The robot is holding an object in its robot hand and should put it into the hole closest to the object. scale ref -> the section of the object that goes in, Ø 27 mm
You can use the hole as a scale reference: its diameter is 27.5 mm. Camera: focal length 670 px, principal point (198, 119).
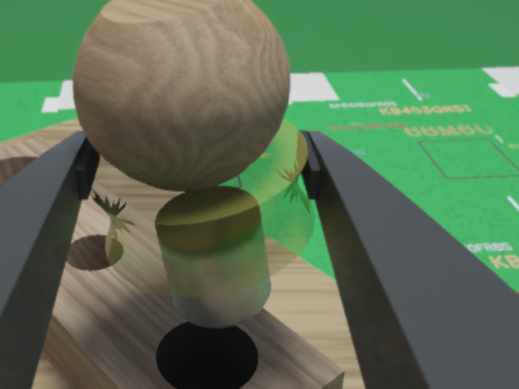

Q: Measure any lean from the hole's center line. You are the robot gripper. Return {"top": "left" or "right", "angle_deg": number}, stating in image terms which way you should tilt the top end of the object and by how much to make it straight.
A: {"top": "right", "angle_deg": 9}
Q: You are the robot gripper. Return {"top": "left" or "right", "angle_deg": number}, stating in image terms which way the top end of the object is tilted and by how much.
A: {"top": "left", "angle_deg": 9}
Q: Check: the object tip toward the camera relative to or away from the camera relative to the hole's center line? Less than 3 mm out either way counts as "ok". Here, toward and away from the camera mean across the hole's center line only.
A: Away
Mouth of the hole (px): (207, 355)
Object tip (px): (222, 293)
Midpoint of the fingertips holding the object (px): (198, 144)
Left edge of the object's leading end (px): (175, 298)
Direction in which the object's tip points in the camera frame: [0.16, 0.88, 0.44]
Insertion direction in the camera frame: [0.00, 0.90, 0.44]
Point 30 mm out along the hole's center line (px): (207, 265)
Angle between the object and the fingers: 87°
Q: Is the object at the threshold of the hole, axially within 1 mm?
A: No
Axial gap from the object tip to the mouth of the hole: 13.4 mm
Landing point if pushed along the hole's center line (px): (221, 330)
